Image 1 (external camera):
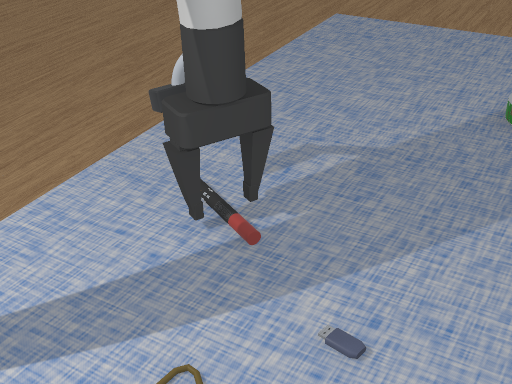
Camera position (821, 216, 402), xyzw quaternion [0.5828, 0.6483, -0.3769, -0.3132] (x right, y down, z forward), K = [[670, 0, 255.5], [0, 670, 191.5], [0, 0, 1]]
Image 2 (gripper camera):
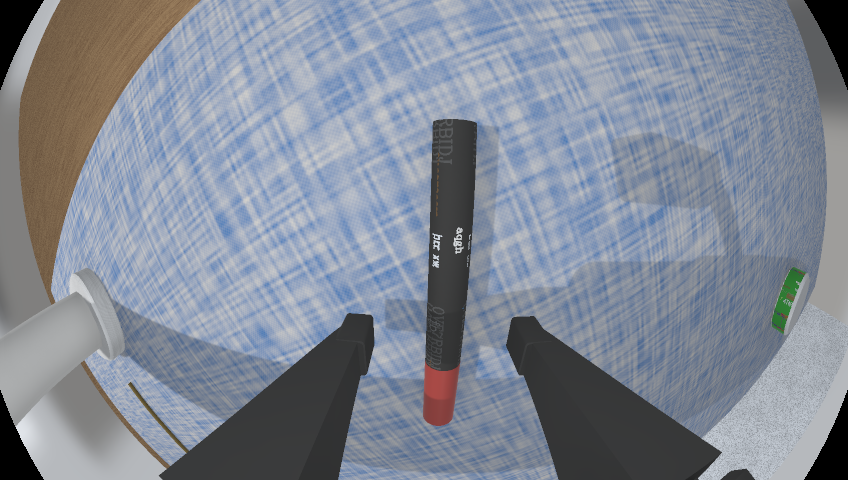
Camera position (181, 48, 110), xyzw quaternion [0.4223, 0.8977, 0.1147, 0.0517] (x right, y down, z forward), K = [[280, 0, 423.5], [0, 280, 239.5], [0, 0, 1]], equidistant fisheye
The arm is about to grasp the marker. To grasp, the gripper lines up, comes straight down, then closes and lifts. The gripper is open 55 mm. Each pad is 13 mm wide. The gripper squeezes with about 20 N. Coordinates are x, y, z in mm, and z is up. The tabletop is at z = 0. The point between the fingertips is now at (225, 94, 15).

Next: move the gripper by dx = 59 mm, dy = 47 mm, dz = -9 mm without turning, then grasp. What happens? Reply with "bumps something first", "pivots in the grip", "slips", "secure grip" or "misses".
misses

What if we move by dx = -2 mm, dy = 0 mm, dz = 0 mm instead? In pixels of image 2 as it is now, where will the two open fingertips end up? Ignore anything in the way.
(376, 328) and (510, 329)

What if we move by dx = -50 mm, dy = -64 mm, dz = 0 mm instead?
(317, 126) and (476, 127)
